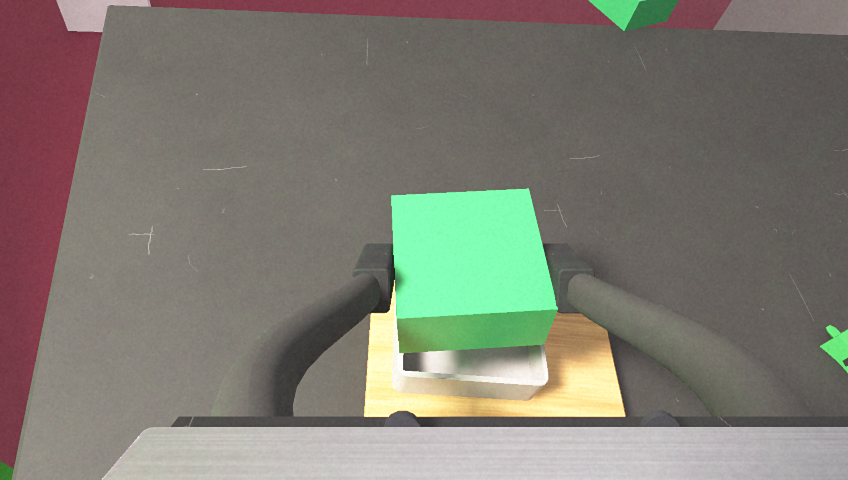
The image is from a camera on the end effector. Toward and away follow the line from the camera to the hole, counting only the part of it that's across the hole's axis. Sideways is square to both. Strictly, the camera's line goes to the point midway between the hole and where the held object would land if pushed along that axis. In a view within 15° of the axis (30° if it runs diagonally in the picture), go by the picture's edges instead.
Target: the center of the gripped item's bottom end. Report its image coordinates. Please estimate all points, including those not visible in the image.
x=464, y=287
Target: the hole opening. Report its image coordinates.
x=471, y=311
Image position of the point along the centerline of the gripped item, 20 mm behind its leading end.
x=467, y=253
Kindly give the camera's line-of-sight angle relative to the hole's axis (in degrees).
32 deg
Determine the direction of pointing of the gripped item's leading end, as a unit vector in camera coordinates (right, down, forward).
[0.00, 0.60, 0.80]
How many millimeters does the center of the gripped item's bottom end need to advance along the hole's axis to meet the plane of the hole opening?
19 mm
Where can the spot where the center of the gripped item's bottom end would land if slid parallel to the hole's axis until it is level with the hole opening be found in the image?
x=452, y=313
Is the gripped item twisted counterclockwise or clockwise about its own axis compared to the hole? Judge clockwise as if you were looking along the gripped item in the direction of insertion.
counterclockwise
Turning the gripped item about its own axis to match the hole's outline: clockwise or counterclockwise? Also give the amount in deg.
clockwise, 4 deg
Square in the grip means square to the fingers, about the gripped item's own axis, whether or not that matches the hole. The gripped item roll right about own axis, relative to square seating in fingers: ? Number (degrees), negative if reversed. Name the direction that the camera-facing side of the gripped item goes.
+4
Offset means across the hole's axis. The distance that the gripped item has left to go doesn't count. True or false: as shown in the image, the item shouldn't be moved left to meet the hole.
True
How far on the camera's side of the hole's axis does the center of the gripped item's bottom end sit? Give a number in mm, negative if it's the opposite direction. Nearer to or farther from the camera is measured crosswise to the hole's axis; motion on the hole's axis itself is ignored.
+4
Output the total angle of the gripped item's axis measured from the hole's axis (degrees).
10 deg
